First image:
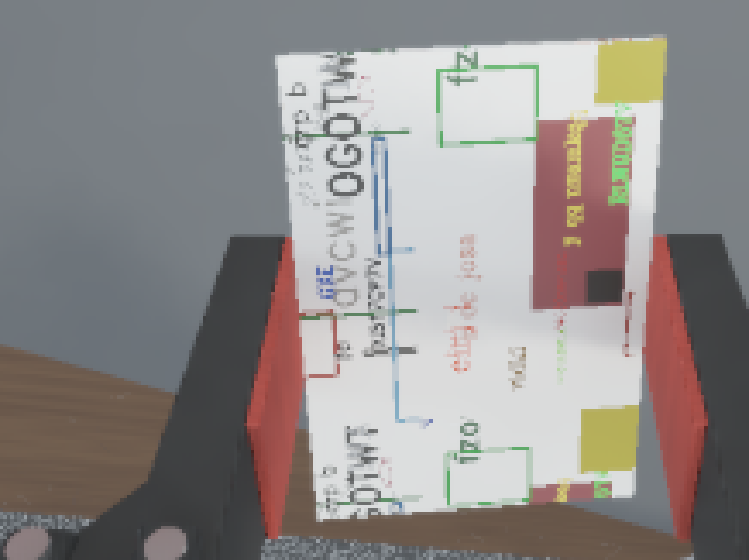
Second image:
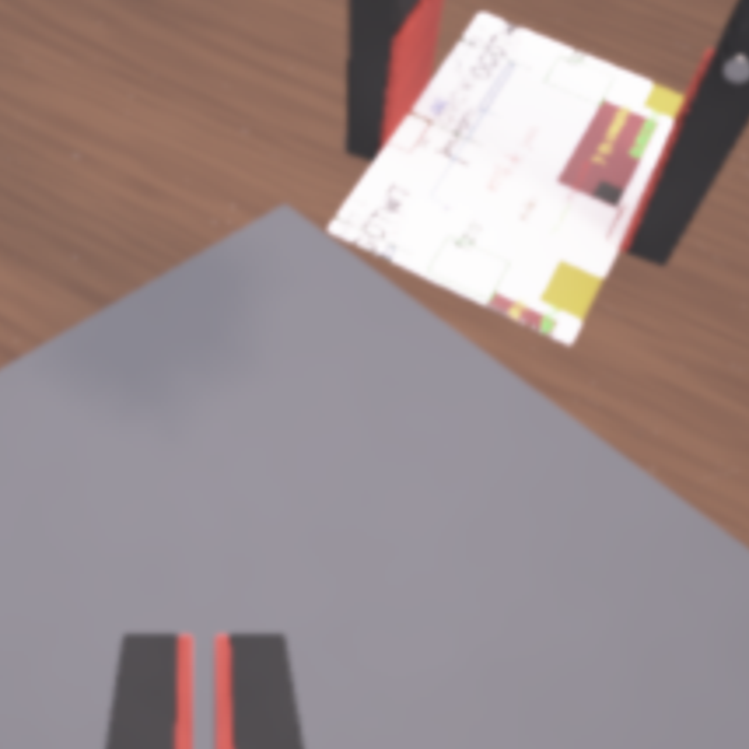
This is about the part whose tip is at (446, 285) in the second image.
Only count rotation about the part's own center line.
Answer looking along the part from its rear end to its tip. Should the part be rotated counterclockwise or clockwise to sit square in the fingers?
clockwise
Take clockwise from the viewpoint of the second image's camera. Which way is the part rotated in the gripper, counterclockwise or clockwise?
clockwise
